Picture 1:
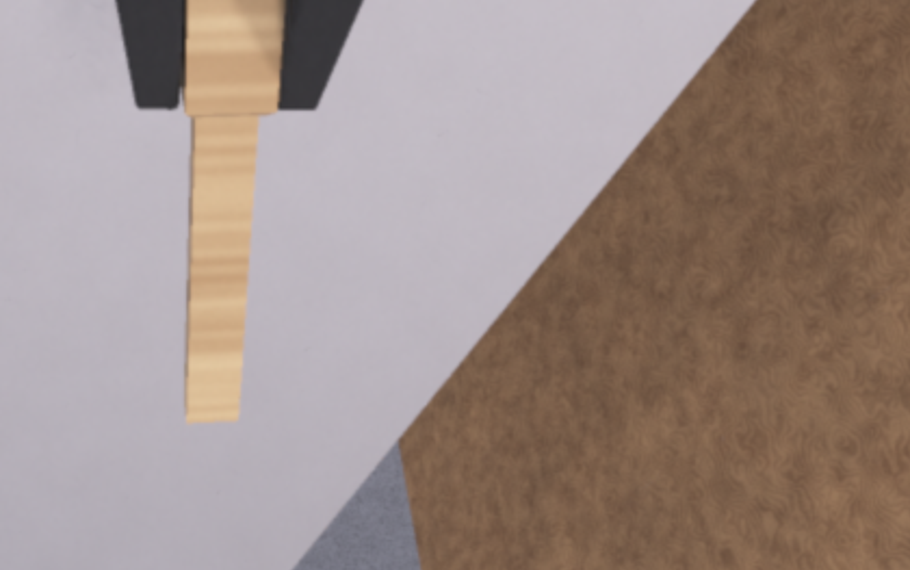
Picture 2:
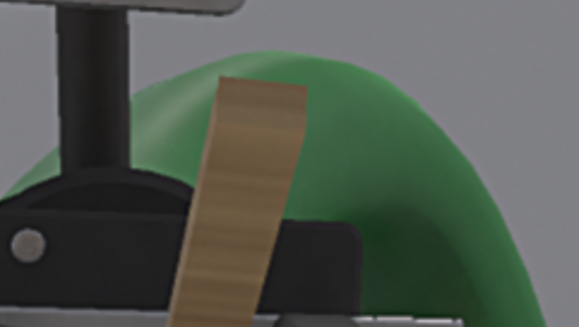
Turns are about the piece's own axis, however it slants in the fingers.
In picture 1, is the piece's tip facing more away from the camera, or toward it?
Away
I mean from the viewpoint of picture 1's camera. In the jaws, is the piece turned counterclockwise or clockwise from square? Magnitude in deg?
4° counterclockwise
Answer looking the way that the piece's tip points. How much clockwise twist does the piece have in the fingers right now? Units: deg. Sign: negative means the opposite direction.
-4
